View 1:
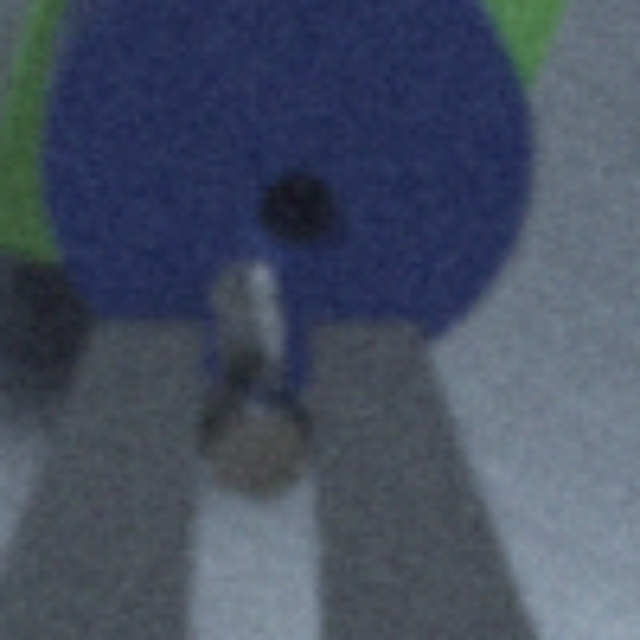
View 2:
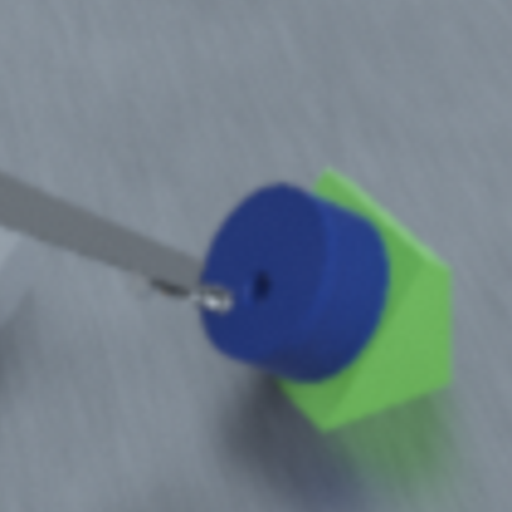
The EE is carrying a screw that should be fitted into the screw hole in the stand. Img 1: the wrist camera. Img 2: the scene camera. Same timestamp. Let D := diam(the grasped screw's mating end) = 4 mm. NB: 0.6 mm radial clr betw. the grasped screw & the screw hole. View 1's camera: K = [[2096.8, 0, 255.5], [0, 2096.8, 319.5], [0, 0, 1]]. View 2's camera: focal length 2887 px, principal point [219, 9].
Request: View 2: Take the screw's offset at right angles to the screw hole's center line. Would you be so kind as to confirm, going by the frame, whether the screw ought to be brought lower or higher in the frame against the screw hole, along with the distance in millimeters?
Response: Higher, 3.9 mm

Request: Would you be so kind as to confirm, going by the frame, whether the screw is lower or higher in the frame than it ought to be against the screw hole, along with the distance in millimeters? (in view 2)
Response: Lower, 3.9 mm

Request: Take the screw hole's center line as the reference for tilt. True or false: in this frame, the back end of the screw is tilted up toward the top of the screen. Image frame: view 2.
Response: False

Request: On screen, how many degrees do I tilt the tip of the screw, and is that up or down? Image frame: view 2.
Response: 4°, down

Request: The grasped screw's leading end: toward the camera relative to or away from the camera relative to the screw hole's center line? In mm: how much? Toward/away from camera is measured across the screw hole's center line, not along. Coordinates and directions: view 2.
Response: away, 3.3 mm

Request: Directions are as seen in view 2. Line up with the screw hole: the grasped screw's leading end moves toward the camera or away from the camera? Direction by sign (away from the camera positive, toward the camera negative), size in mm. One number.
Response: -3.3

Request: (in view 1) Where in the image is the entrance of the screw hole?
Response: [296, 218]

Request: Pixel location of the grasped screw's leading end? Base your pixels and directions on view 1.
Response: [245, 290]

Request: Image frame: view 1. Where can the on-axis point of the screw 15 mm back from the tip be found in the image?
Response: [255, 413]

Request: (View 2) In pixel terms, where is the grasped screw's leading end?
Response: [225, 301]

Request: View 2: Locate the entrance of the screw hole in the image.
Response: [256, 289]

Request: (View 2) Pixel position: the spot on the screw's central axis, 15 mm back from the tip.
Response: [161, 282]

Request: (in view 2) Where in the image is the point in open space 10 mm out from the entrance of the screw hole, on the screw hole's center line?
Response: [215, 273]

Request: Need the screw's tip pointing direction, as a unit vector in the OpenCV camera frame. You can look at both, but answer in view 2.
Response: [0.74, 0.27, 0.61]

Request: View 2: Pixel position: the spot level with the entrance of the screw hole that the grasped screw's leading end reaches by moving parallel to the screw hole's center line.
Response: [237, 305]

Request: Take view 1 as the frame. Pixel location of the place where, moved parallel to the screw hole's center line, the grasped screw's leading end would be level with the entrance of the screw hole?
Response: [243, 271]

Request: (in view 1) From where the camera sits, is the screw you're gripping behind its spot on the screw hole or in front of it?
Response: Behind

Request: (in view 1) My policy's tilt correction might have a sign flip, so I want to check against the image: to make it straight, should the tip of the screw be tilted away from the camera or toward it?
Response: The tip should be tilted away from the camera.

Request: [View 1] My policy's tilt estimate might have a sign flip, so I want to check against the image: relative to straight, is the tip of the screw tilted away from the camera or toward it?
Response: The tip is tilted toward the camera.
